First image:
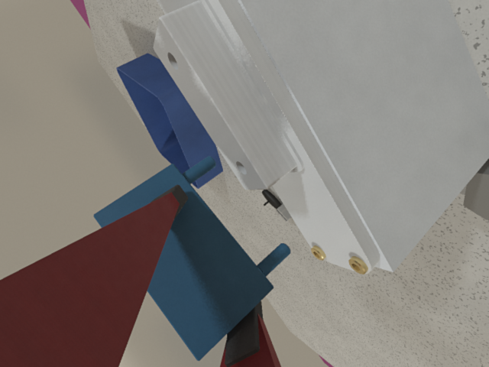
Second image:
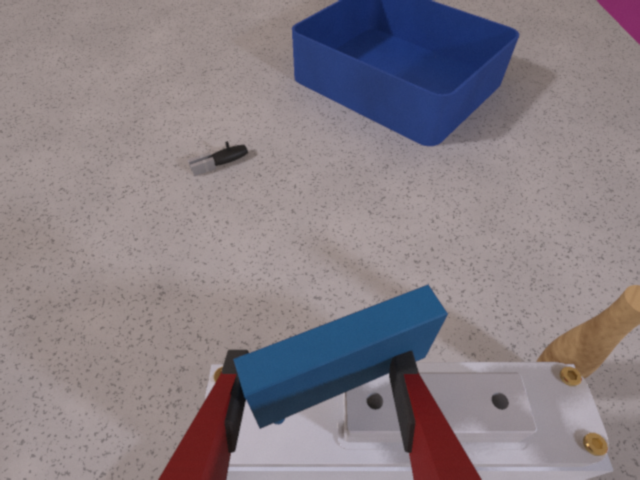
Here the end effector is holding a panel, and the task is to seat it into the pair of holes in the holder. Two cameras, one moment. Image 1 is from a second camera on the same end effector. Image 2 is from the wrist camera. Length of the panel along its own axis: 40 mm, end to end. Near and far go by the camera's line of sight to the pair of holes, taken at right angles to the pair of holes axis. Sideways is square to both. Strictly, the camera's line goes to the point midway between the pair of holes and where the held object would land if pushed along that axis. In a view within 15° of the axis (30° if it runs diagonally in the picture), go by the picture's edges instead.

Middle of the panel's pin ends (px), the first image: x=248, y=202
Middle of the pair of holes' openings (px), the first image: x=208, y=116
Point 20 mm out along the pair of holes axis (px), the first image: x=153, y=150
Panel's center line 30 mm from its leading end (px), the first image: x=174, y=261
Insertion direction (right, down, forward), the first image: [0.75, -0.57, 0.34]
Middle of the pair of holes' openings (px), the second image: x=437, y=401
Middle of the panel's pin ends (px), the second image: x=338, y=391
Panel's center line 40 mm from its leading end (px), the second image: x=344, y=335
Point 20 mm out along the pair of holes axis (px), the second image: x=453, y=378
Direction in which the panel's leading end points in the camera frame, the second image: [0.00, 0.61, 0.80]
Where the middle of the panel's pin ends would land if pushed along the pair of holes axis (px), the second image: x=338, y=395
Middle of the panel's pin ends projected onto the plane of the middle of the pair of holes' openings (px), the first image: x=257, y=195
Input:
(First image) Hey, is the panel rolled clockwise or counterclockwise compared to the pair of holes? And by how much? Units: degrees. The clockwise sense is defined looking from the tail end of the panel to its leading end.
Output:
Counterclockwise, 23 degrees
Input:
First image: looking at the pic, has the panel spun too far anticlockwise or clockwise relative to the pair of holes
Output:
anticlockwise
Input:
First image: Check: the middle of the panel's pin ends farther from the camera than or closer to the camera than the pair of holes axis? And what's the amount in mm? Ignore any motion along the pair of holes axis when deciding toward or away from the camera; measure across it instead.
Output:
Farther, 5 mm
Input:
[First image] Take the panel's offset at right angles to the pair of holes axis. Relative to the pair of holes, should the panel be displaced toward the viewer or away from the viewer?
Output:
Toward the viewer
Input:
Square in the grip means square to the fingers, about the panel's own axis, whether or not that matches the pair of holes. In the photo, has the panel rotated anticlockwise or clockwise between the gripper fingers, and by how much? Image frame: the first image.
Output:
It has rotated 23° anticlockwise between the fingers.
